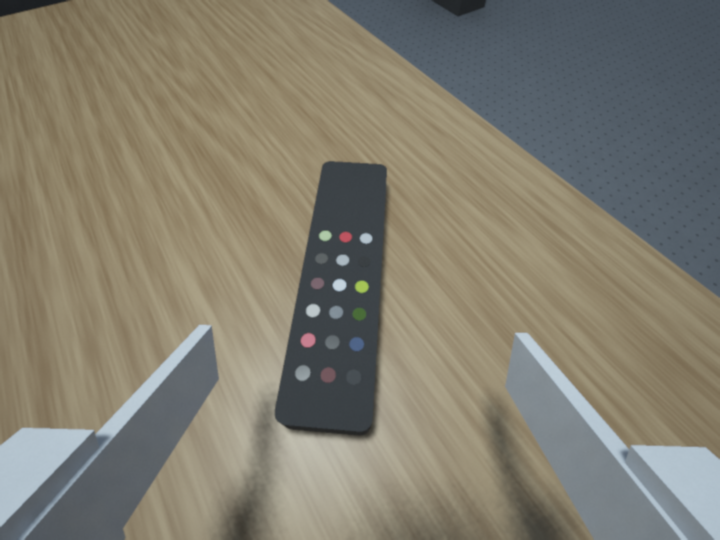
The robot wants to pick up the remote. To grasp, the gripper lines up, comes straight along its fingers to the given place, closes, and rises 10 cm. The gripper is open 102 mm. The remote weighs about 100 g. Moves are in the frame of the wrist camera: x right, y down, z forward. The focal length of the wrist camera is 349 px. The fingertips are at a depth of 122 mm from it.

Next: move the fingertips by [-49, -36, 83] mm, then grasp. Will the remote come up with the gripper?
No
